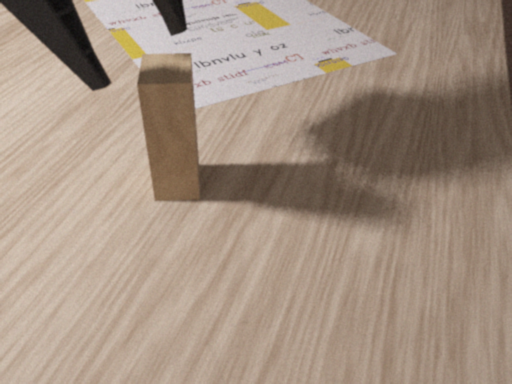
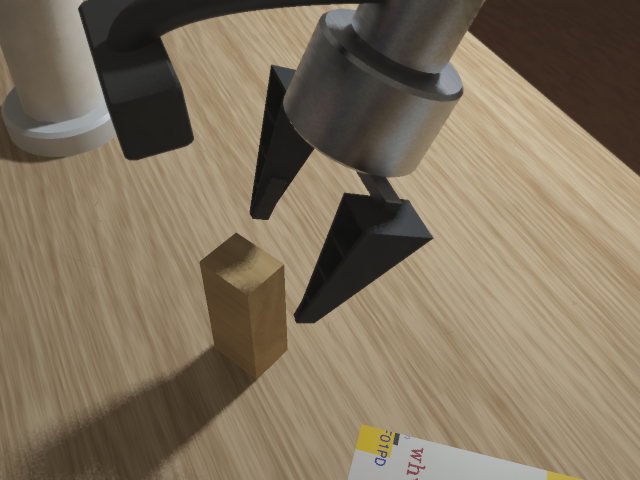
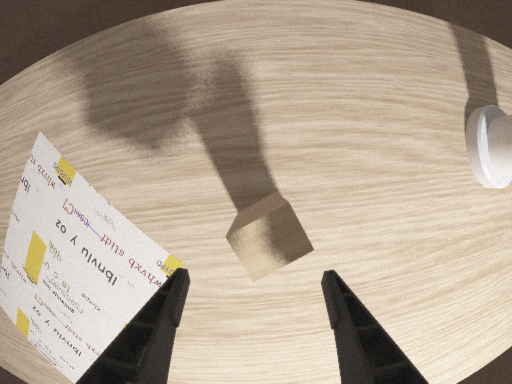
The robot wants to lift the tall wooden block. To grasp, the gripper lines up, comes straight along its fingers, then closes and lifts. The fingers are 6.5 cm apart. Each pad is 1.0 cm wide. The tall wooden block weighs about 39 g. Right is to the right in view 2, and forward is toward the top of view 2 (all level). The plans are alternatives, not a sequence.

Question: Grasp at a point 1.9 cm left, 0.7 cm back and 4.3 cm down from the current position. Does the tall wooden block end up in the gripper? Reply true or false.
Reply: true

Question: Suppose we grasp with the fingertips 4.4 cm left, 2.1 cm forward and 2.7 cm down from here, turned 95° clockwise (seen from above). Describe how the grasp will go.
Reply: It slips out of the fingers as they lift.

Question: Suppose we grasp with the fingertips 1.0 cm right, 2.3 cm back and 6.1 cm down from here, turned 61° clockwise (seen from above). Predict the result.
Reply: The fingers miss it, and close on air.

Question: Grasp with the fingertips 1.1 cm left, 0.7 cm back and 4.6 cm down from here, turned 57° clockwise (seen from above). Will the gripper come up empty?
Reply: No

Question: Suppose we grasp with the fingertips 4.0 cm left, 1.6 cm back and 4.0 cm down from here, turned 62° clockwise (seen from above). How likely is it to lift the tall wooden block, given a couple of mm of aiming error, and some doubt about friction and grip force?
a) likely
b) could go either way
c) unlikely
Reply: c

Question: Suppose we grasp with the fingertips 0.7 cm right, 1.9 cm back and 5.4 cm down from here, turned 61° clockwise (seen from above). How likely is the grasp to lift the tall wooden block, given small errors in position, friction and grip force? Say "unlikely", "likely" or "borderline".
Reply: unlikely

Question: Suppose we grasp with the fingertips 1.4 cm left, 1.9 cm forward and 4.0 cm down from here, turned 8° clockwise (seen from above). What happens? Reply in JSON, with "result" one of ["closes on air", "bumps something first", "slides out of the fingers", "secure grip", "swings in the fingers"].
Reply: {"result": "bumps something first"}
